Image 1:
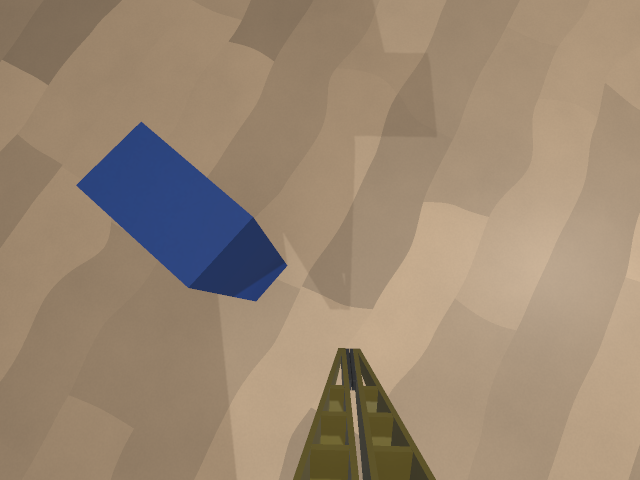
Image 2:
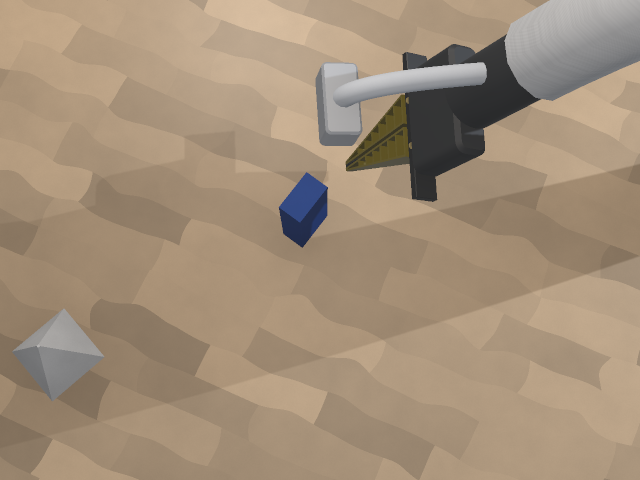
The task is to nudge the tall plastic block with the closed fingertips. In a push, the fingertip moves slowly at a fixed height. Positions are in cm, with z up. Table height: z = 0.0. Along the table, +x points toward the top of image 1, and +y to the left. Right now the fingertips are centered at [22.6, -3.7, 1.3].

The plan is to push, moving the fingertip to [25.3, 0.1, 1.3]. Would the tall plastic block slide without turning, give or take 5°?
No.
